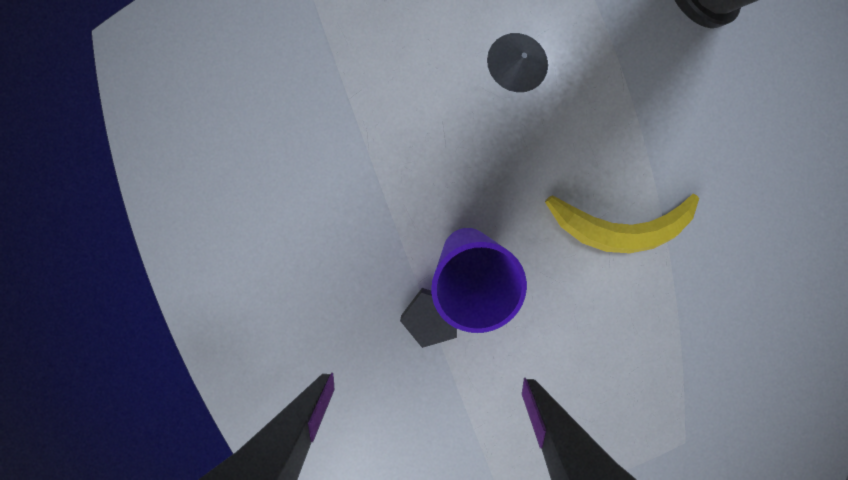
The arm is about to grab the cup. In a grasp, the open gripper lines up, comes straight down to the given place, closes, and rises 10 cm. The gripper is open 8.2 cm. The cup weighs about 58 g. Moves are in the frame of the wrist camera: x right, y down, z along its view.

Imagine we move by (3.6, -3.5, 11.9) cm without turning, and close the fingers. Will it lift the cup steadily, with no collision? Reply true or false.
true

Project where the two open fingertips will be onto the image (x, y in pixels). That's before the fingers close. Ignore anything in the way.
(419, 277) and (533, 279)

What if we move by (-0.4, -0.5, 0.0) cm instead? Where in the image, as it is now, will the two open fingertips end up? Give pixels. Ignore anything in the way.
(325, 369) and (515, 375)

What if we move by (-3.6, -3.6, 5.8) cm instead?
(294, 285) and (437, 290)

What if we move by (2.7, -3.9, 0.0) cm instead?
(394, 294) and (585, 296)

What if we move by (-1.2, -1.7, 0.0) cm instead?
(306, 343) and (497, 350)
